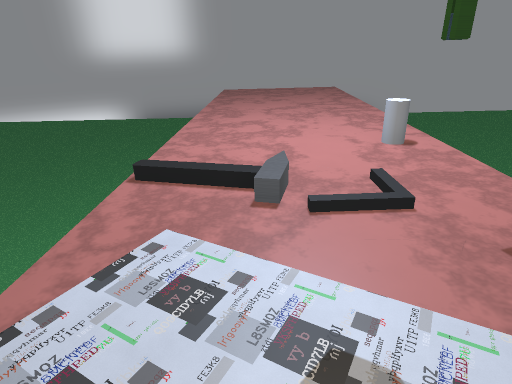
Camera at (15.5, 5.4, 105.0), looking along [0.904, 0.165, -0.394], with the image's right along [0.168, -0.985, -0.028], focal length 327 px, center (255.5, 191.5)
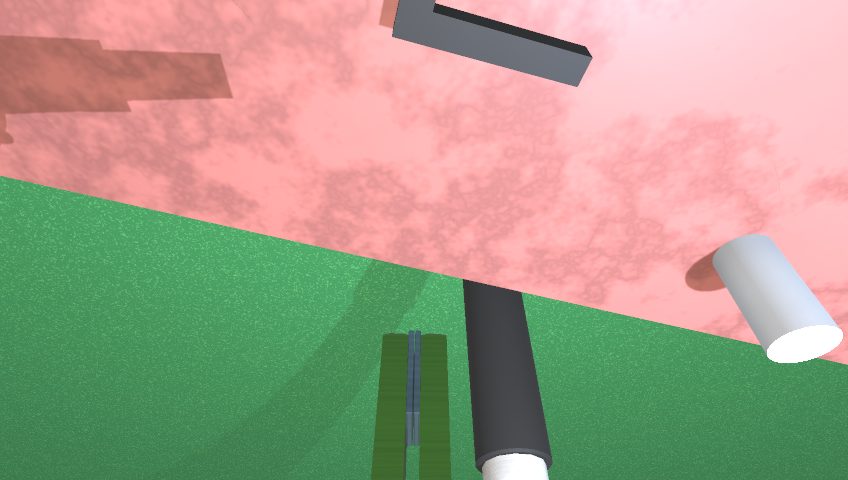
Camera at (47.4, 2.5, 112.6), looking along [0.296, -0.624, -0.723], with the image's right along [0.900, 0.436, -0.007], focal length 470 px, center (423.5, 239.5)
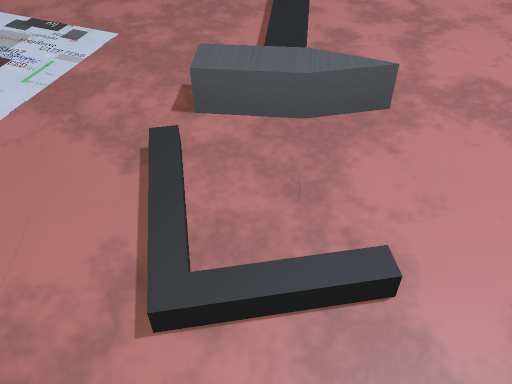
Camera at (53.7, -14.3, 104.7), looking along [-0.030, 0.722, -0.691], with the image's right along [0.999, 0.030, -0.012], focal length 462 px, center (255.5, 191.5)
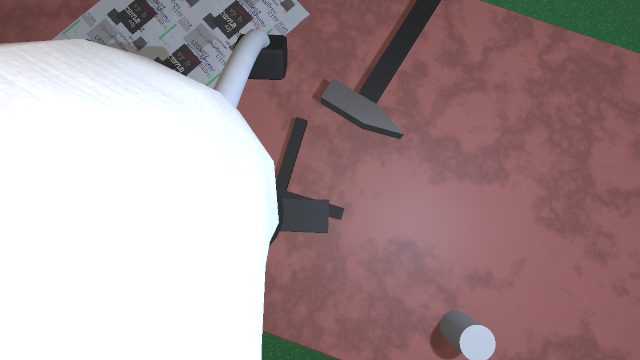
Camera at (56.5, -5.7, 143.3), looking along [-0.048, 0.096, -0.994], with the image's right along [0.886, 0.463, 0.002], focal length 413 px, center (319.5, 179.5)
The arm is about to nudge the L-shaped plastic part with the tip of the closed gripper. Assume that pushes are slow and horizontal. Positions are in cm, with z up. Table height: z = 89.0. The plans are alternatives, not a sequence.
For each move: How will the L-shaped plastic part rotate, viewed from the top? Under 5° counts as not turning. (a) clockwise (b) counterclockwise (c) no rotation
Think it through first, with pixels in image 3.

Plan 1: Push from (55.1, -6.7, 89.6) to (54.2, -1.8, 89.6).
Center of mass: (215, 238)
Path: (308, 355) to (280, 245)
Looking along the push, its line passes 2.6 cm right of the center of mass.
Pushing on the right turns it counterclockwise.
Answer: b

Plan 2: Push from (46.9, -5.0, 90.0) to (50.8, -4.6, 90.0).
Center of mass: (215, 238)
Path: (83, 303) to (190, 295)
Looking along the push, its line passes 2.9 cm right of the center of mass.
Pushing on the right turns it counterclockwise.
Answer: b
